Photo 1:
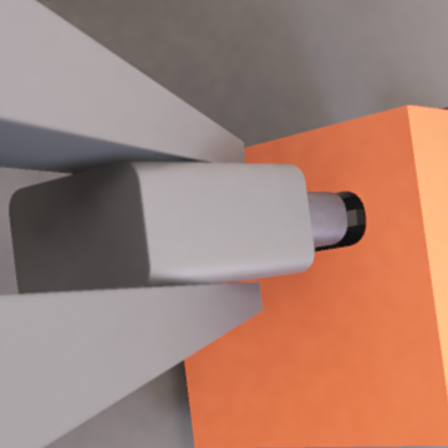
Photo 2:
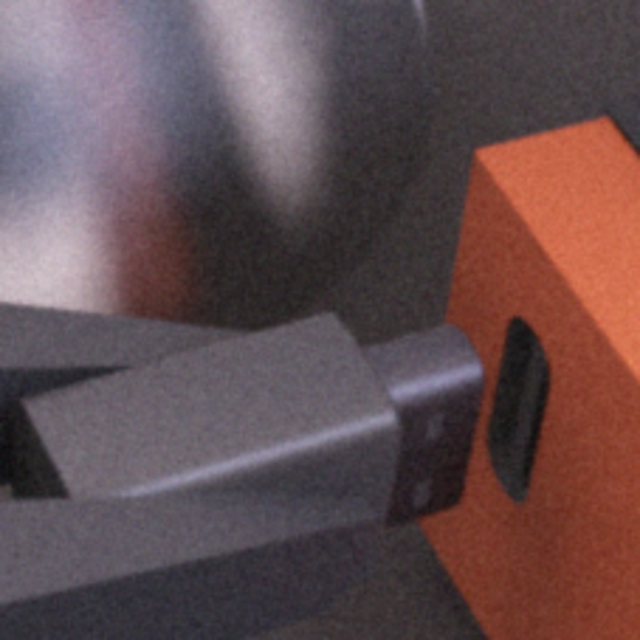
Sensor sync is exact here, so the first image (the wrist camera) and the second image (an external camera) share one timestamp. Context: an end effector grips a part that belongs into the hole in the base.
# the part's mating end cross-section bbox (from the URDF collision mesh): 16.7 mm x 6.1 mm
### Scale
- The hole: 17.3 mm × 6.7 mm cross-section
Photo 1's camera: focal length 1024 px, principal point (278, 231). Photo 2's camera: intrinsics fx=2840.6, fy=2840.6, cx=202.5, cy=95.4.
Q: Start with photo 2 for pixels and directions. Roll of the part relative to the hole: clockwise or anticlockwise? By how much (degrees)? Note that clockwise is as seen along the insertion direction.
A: 0°
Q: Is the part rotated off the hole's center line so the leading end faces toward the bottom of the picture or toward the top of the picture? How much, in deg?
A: 1° up
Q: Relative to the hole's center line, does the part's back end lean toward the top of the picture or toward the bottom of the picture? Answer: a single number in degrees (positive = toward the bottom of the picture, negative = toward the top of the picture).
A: 1
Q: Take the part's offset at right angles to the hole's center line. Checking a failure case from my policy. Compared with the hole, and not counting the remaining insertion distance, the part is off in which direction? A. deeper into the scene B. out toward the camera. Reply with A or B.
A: B
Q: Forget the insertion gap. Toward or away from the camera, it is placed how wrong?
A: Too much toward the camera
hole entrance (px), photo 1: (308, 225)
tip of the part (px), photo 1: (290, 224)
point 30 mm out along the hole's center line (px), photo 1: (126, 232)
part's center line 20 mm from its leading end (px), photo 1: (169, 231)
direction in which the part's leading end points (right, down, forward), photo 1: [0.63, -0.04, 0.77]
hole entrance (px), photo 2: (517, 411)
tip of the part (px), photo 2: (455, 416)
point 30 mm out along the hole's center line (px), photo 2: (143, 519)
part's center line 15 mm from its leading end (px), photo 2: (270, 471)
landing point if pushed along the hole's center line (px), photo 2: (520, 397)
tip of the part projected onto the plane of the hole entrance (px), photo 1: (318, 223)
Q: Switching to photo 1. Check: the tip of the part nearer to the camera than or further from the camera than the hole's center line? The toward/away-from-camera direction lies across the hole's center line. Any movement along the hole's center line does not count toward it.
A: nearer
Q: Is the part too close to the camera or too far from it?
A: Too close
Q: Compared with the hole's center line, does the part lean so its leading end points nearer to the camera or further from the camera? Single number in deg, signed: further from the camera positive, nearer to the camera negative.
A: 0
